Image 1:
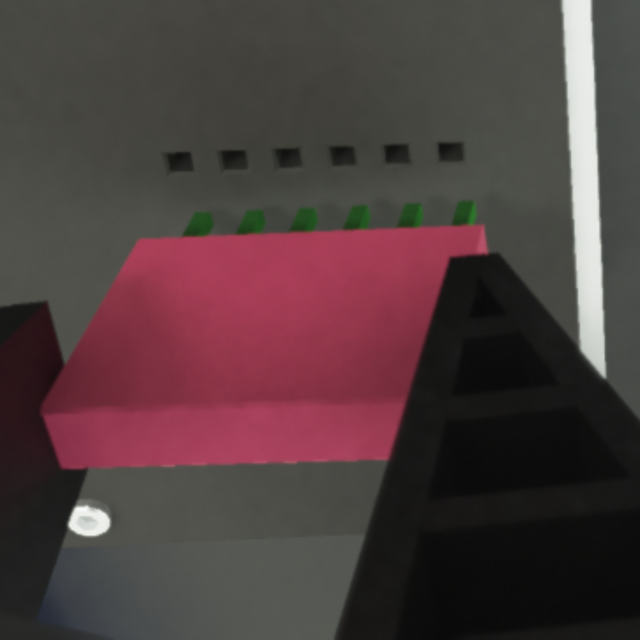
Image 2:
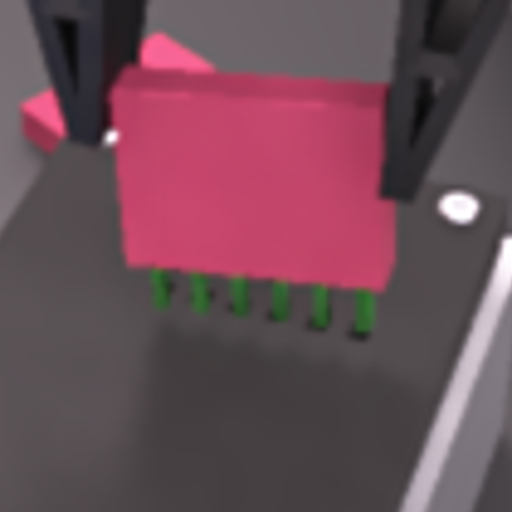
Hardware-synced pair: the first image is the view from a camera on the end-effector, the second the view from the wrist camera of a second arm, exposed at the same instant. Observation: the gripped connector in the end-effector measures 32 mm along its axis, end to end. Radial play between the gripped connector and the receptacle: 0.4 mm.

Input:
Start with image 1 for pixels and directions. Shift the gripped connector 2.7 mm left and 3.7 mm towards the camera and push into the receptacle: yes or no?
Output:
No. Swing the gripped connector's tail end 7° right and 4° away from the camera, pivoting on its leading end. Twist it 4° clockwise, as seen from its tail end. Then make that move, and slide it straight in.
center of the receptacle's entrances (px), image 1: (315, 158)
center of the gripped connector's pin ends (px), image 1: (334, 213)
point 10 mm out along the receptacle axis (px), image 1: (302, 225)
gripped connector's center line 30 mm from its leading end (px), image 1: (251, 419)
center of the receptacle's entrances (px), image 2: (260, 309)
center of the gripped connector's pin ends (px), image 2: (261, 316)
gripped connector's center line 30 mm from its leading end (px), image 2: (250, 101)
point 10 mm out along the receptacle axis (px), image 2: (261, 248)
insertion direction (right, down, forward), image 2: [0.06, 0.73, 0.68]
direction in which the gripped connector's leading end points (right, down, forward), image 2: [0.11, 0.81, 0.58]
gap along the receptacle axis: 2.9 mm
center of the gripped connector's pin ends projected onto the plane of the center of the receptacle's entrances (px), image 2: (261, 334)
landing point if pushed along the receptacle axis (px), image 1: (338, 194)

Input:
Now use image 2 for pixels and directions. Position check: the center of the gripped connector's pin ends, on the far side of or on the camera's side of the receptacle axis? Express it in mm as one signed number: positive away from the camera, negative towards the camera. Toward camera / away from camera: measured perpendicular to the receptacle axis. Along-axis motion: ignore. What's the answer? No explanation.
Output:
-4.6
